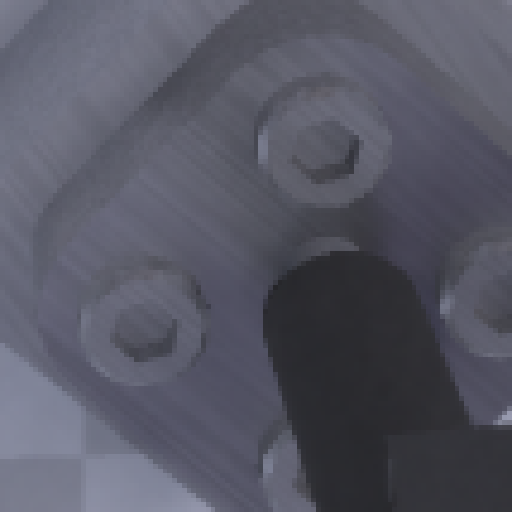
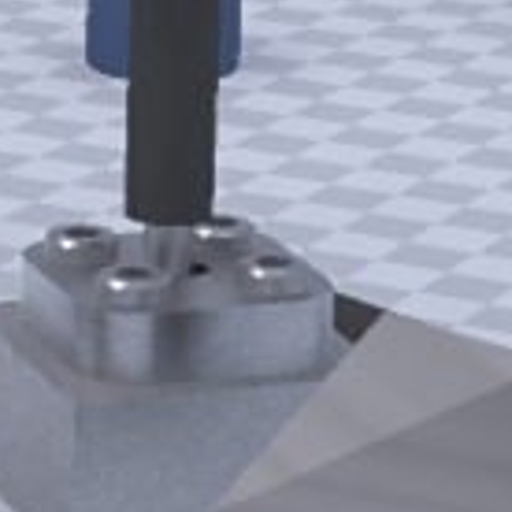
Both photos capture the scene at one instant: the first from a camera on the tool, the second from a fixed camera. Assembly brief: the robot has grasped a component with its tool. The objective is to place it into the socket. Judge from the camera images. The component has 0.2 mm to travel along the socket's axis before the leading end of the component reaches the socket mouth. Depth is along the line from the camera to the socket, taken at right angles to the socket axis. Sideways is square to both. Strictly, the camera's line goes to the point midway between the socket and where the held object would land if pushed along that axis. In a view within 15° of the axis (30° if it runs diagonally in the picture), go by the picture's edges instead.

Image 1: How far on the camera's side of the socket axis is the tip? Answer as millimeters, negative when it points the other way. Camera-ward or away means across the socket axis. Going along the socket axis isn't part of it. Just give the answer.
+1.8
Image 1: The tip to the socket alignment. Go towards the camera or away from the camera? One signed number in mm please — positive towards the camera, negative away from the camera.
-1.8
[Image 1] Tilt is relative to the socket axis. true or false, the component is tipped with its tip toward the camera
true
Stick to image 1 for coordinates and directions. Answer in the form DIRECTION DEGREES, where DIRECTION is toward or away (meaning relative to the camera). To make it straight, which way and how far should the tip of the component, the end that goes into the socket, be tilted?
away 3
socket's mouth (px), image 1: [309, 307]
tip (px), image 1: [324, 271]
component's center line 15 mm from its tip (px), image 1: [382, 432]
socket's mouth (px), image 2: [184, 268]
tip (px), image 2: [166, 270]
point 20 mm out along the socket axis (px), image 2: [190, 49]
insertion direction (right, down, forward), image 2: [-0.05, 0.92, 0.39]
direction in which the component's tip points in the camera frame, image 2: [-0.06, 0.94, 0.35]
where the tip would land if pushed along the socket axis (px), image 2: [166, 273]
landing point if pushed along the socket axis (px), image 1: [323, 269]
